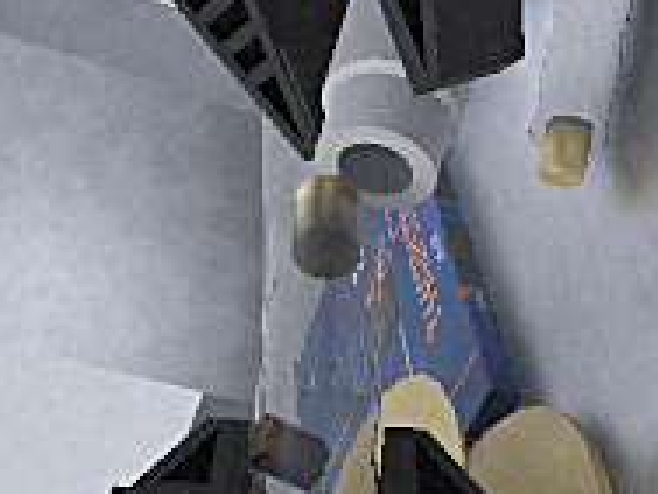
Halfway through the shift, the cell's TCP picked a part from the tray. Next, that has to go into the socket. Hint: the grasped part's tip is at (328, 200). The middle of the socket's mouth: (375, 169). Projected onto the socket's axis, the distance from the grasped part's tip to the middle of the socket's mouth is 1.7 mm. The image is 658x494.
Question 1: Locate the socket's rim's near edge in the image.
(383, 145)
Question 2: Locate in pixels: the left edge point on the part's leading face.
(298, 194)
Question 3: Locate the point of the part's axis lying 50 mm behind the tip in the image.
(315, 479)
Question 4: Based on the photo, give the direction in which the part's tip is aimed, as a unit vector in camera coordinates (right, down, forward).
[0.02, -0.83, 0.56]
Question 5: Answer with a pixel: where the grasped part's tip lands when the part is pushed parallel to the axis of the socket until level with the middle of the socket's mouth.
(331, 190)
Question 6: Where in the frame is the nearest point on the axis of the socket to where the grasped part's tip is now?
(372, 179)
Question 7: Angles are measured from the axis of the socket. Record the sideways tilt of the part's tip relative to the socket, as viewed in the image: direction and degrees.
Left, 9.3°
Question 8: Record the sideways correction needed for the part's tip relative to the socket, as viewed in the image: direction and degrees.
Right, 9.3°
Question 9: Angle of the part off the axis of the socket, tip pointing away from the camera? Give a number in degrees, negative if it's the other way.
14.5
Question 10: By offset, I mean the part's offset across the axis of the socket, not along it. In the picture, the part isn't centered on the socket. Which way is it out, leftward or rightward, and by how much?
Leftward, 5.2 mm
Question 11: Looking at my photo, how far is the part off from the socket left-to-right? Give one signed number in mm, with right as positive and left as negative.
-5.2 mm
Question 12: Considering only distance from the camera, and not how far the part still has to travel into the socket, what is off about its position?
It is too far from the camera
